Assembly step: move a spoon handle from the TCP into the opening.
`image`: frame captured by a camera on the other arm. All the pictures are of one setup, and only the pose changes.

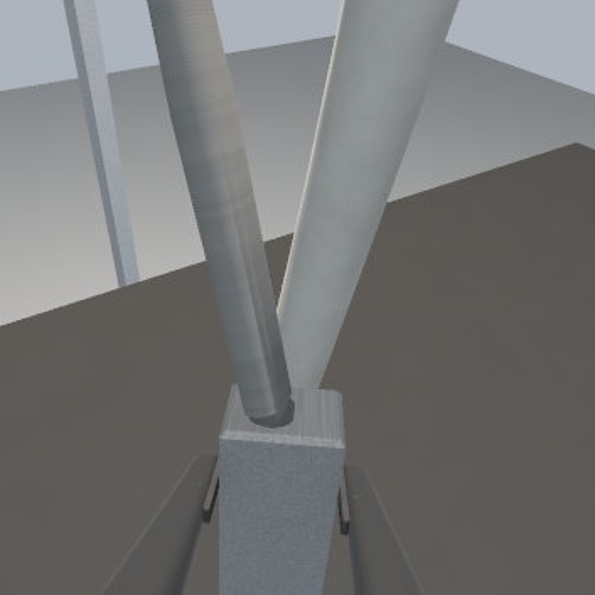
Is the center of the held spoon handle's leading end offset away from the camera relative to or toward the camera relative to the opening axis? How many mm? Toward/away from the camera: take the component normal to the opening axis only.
5 mm toward
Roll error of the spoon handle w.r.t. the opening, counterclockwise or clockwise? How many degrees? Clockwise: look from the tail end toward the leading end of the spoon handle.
14.7 degrees clockwise
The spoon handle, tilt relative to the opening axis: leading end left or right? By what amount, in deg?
14.5 degrees right
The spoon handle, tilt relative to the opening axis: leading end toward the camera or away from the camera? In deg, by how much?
2.2 degrees toward

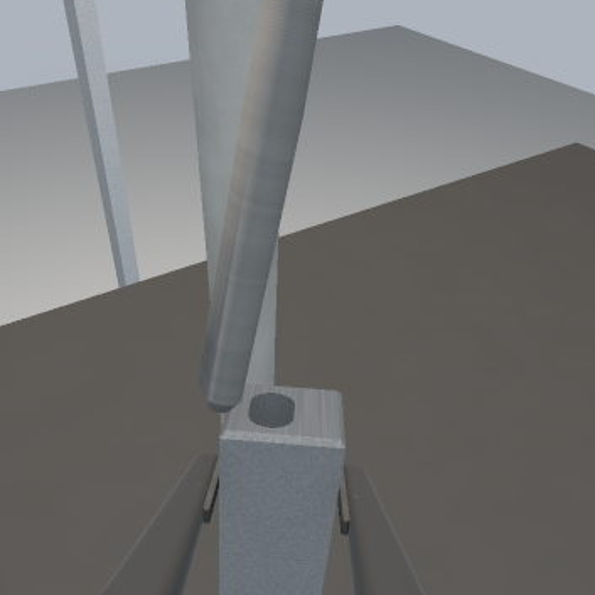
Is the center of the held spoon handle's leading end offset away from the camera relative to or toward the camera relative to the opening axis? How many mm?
1 mm away
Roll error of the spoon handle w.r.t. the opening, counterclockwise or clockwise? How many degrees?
17.5 degrees counterclockwise
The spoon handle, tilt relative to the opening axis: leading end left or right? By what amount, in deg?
9.3 degrees left
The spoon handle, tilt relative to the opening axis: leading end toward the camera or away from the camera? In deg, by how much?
0.3 degrees away

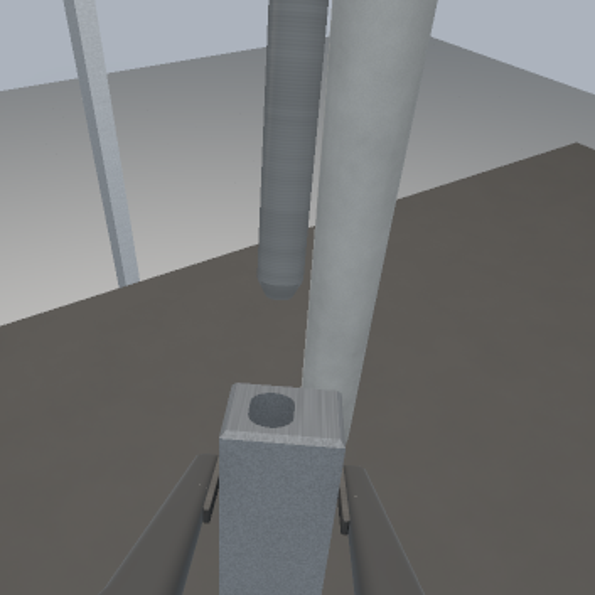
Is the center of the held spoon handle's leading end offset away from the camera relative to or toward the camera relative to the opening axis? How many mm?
0 mm
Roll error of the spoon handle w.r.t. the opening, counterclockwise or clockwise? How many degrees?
0.0 degrees
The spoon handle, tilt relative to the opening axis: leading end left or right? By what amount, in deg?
0.0 degrees
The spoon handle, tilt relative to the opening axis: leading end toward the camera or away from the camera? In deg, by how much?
0.0 degrees
